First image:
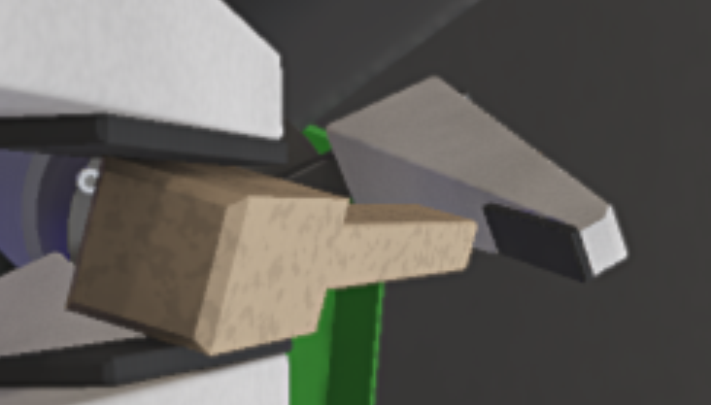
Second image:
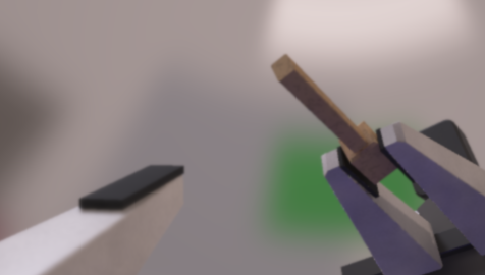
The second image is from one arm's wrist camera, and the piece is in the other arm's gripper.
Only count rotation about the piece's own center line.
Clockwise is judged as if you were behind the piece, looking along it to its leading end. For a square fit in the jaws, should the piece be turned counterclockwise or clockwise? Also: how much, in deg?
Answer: 17° counterclockwise
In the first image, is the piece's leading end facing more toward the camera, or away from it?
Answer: Away
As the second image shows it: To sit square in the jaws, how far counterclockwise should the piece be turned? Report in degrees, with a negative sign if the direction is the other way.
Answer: -17
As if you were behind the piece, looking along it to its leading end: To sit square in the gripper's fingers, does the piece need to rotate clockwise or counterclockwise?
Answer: Counterclockwise
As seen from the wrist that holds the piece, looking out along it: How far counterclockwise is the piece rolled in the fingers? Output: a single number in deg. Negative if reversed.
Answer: -17
